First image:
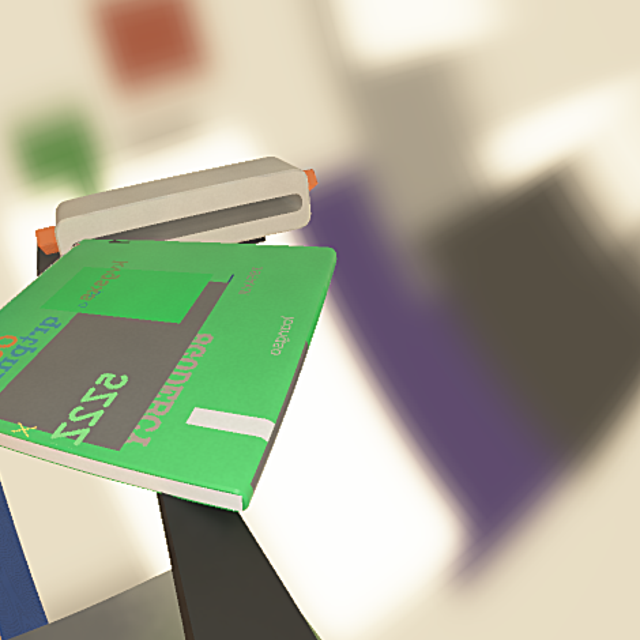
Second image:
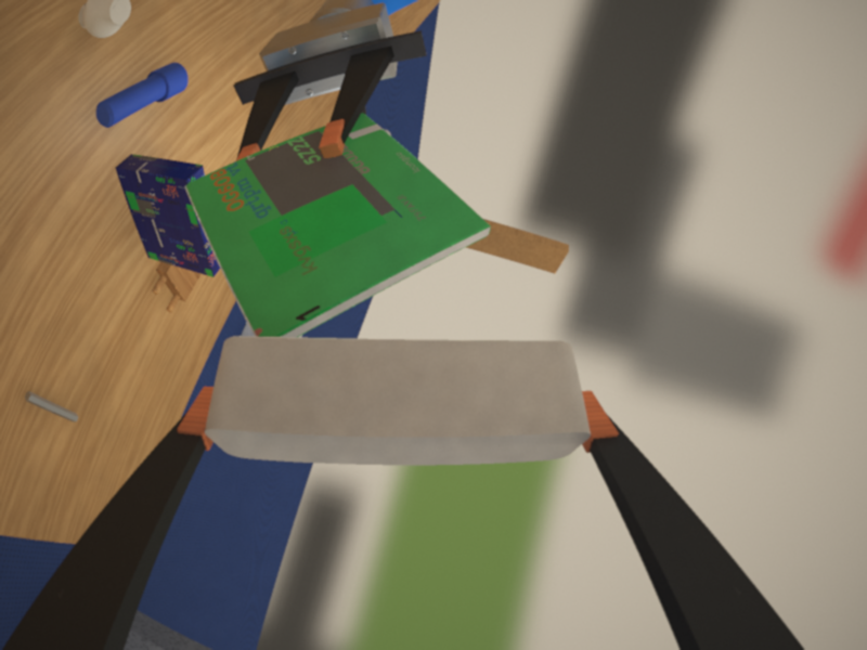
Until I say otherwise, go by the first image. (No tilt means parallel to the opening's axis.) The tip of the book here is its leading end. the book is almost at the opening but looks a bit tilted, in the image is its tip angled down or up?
its tip is angled up.

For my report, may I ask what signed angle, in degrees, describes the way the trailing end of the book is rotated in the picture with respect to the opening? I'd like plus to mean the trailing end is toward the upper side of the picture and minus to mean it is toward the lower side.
-10°

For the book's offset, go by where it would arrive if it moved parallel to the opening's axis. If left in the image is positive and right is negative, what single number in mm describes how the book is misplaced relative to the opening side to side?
+4.5 mm

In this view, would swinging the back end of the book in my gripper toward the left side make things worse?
Yes

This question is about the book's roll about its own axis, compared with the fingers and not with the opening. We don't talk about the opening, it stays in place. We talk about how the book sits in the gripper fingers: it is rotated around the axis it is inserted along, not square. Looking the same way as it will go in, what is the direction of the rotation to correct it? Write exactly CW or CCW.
CW

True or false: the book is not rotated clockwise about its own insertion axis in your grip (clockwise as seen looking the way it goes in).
True

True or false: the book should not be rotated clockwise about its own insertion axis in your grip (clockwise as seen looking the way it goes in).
False
